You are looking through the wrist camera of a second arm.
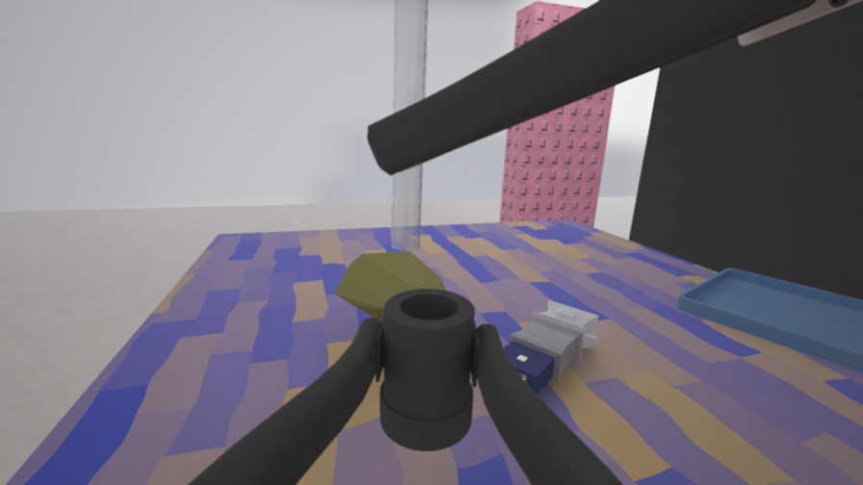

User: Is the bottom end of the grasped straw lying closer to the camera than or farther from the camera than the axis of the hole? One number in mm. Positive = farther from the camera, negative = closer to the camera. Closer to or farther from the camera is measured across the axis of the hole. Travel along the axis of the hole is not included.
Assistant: 5.3

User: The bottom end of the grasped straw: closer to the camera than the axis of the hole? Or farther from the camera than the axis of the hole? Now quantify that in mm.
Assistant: farther, 5.3 mm
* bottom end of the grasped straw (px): (405, 246)
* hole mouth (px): (429, 306)
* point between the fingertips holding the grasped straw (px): (385, 151)
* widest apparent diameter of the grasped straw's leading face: 29 px
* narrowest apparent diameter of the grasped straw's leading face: 8 px
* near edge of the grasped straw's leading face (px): (405, 250)
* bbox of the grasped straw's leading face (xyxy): [391, 242, 420, 250]
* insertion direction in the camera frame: [-0.03, 0.96, 0.28]
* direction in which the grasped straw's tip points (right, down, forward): [-0.04, 0.96, 0.27]
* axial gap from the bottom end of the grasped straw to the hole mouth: 18.2 mm
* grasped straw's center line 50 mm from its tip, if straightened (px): (407, 78)
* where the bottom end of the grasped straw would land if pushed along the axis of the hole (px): (405, 298)
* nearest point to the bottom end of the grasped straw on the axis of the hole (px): (431, 252)
